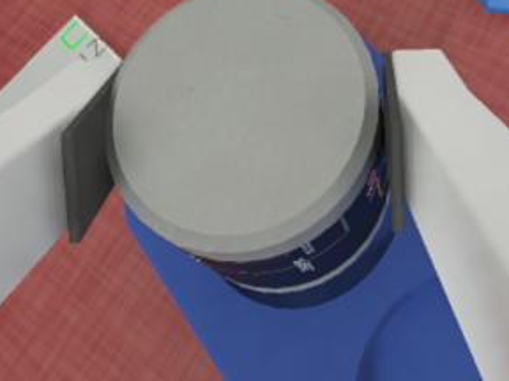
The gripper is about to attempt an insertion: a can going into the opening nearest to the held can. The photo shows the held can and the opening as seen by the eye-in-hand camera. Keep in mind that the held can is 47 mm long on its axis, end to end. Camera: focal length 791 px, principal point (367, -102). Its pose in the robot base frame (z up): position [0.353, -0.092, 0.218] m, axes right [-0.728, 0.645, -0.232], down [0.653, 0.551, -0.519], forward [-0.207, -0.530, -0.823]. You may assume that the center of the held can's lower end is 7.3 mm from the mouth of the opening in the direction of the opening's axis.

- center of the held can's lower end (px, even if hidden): (286, 176)
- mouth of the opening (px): (298, 187)
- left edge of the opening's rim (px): (197, 193)
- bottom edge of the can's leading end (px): (280, 282)
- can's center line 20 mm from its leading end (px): (269, 148)
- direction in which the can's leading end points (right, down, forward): [0.07, 0.55, 0.83]
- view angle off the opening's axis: 22°
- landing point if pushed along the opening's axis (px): (297, 184)
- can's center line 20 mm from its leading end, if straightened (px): (252, 151)

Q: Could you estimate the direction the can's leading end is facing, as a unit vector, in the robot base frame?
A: [0.13, -0.09, -0.99]

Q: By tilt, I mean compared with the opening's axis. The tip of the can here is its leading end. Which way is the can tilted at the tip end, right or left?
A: Left

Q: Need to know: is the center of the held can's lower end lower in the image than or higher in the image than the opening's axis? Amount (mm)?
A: 1 mm higher

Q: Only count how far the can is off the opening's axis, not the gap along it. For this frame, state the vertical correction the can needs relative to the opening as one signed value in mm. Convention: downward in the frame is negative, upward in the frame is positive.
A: -1 mm
